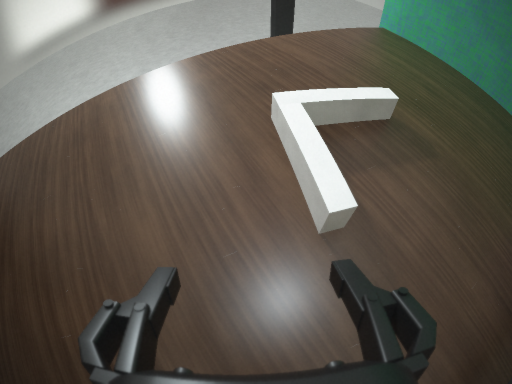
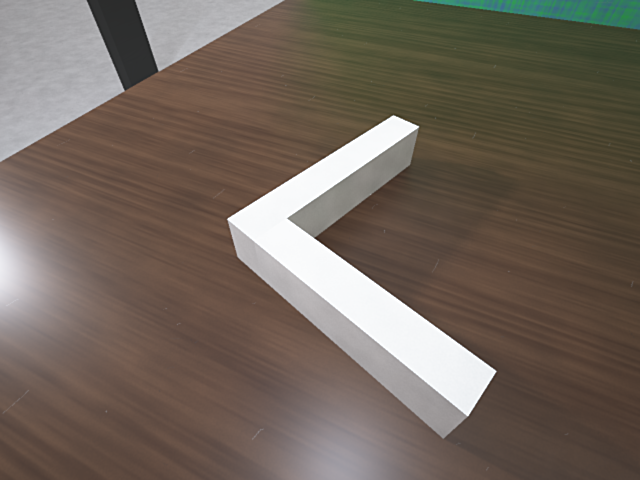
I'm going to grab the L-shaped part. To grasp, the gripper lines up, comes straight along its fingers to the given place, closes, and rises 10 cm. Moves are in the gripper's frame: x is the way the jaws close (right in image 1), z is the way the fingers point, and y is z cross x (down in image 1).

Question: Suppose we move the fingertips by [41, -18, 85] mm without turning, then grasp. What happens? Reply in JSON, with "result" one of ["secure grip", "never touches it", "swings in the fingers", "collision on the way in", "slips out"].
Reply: {"result": "secure grip"}

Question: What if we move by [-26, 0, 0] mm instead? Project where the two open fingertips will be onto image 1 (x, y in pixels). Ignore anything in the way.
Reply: [135, 274] and [281, 275]

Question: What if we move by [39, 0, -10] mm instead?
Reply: [256, 288] and [403, 270]

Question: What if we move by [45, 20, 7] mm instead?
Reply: [267, 297] and [389, 281]

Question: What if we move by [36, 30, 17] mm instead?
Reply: [251, 299] and [367, 287]

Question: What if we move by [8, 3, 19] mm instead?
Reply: [200, 261] and [332, 255]

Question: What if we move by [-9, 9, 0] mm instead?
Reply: [167, 290] and [312, 286]

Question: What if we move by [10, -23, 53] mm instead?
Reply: [207, 202] and [322, 197]

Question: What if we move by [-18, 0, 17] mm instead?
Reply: [157, 259] and [291, 256]
